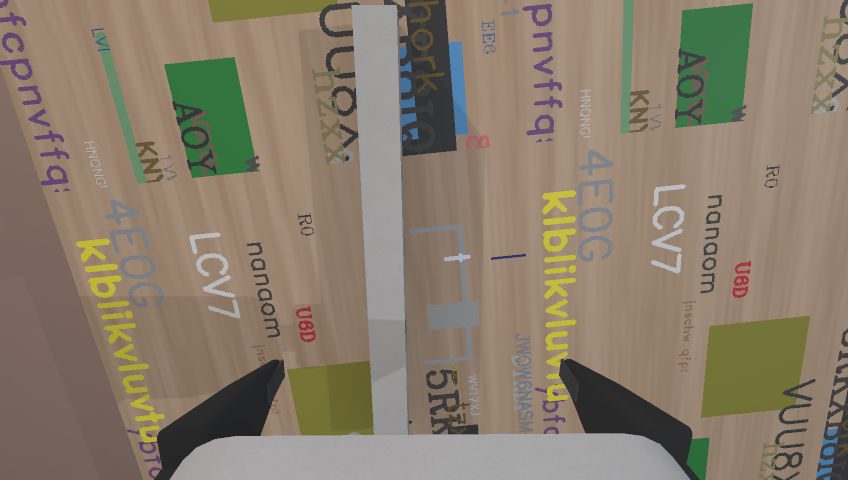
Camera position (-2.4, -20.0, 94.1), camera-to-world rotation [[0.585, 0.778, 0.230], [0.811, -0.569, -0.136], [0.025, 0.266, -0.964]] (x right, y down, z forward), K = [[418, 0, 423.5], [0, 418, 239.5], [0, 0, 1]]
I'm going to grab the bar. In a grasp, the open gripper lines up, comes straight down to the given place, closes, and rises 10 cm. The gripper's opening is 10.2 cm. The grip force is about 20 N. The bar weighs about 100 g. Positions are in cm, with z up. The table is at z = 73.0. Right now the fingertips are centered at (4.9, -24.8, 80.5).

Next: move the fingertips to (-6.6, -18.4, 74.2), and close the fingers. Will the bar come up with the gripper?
Yes
